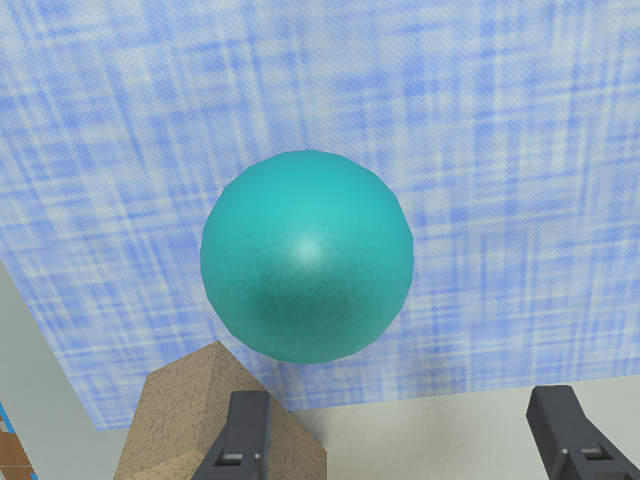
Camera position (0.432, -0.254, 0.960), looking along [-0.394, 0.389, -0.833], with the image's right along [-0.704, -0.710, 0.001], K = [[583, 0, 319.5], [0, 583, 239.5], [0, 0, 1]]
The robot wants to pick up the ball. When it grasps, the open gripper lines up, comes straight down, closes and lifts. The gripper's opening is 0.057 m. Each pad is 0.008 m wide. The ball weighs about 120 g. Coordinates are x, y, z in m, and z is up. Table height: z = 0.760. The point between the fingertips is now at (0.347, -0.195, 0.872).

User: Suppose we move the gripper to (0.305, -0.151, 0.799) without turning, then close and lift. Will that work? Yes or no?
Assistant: No

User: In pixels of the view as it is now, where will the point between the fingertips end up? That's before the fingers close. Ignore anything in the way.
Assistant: (361, 359)
